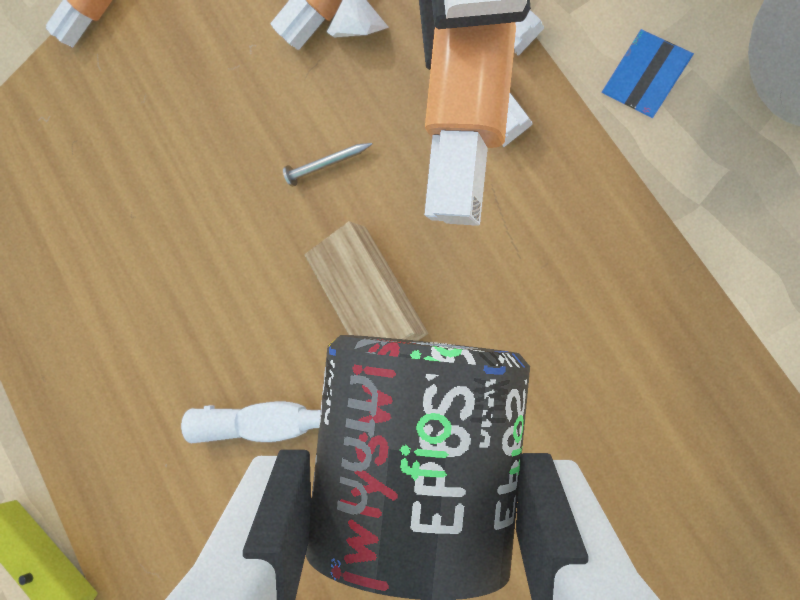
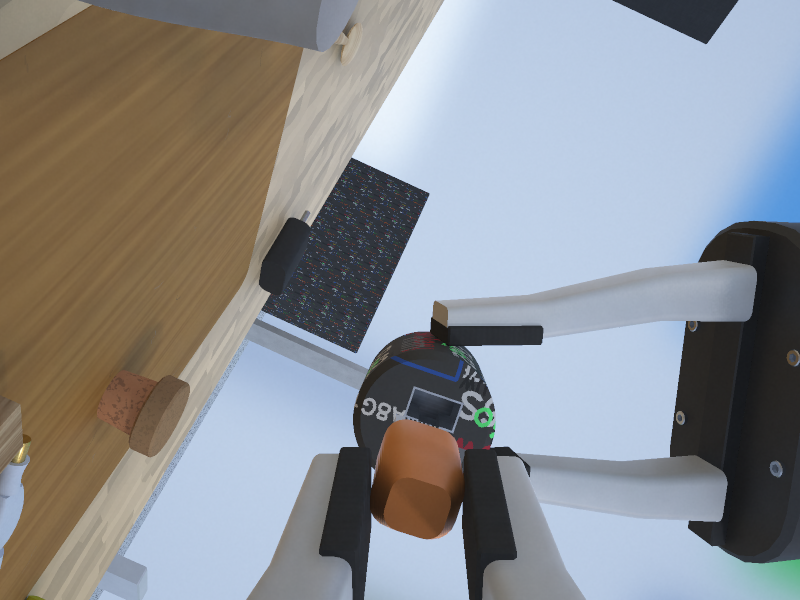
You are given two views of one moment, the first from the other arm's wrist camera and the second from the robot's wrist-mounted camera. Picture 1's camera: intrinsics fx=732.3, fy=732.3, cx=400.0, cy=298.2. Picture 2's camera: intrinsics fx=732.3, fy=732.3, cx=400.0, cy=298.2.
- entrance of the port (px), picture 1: (449, 346)
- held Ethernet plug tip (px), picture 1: (456, 220)
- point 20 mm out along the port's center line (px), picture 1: (460, 233)
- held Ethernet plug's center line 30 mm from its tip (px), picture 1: (473, 56)
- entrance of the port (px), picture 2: (433, 409)
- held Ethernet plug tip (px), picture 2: (417, 435)
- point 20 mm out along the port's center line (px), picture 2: (434, 431)
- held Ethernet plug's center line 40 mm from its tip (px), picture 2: (417, 502)
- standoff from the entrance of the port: 22.7 mm
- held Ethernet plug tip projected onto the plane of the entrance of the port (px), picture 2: (418, 411)
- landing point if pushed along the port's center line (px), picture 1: (444, 345)
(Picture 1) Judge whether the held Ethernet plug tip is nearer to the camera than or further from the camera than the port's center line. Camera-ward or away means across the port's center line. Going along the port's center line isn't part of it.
further
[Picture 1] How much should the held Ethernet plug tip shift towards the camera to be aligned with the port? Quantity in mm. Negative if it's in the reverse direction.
+3.7
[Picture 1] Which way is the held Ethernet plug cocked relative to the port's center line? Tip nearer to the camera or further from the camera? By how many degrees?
further, 0.8°
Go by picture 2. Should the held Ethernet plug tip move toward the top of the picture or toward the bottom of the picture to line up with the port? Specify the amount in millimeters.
up, 0.4 mm
